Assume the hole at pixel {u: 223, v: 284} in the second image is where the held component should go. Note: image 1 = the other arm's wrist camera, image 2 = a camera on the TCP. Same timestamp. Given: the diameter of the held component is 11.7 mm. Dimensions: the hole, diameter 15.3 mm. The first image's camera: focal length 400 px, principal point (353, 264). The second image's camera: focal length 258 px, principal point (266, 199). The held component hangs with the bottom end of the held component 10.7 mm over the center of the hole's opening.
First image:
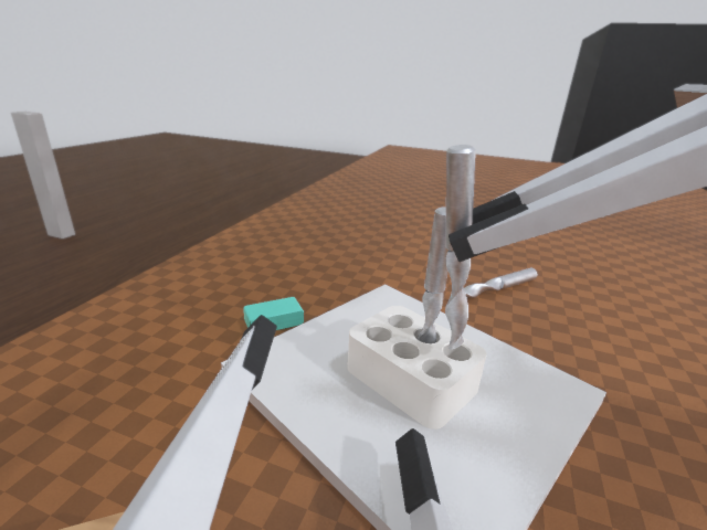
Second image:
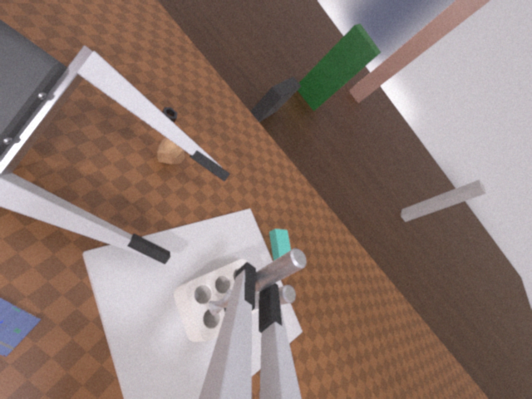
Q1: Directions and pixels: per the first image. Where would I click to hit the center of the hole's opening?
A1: (405, 349)
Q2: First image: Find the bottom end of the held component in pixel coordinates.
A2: (455, 343)
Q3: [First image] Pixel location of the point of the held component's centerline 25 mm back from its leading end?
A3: (456, 305)
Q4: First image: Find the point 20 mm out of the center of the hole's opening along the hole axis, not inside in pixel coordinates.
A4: (409, 319)
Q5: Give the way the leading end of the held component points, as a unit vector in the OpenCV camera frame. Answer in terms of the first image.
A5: [0.10, 0.88, 0.47]
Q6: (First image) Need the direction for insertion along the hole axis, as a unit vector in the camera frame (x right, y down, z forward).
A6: [-0.05, 0.90, 0.44]
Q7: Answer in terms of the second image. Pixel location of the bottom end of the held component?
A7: (212, 308)
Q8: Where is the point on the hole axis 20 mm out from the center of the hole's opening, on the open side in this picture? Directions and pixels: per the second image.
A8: (234, 280)
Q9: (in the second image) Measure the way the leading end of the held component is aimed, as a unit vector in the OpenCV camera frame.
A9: [-0.60, 0.53, 0.61]
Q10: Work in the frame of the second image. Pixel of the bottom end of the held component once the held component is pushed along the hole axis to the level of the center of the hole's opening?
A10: (206, 309)
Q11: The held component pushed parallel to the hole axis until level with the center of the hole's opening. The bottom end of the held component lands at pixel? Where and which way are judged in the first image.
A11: (452, 359)
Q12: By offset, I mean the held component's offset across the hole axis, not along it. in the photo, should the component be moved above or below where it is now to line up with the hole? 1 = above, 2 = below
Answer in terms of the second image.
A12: 1
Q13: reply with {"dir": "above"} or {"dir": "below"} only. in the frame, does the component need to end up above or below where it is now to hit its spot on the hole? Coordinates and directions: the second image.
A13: {"dir": "above"}
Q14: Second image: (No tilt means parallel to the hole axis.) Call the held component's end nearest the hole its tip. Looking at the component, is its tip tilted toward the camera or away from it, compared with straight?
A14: toward
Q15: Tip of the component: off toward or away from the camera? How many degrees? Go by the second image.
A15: Toward, 3°
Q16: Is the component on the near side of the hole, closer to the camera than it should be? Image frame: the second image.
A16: Yes
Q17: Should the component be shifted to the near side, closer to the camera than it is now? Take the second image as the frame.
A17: No
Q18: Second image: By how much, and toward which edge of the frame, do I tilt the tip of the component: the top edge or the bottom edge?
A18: 8° toward the top edge
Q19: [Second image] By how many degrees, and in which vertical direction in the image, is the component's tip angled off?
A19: 8° down
